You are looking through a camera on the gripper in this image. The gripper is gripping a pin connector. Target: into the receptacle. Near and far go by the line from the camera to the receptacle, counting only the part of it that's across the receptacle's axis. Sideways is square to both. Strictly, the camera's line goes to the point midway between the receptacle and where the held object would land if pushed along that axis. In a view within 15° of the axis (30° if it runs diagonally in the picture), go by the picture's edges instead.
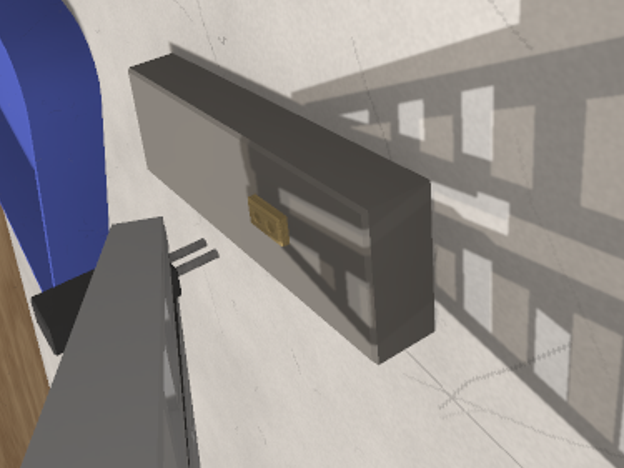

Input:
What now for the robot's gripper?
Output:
It's lined up and straight, so guide it straight in.
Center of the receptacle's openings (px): x=262, y=222
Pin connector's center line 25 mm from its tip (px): x=54, y=320
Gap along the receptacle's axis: 9.6 mm
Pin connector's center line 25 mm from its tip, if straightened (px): x=54, y=320
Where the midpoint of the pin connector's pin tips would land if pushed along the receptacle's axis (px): x=263, y=222
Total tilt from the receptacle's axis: 0.2°
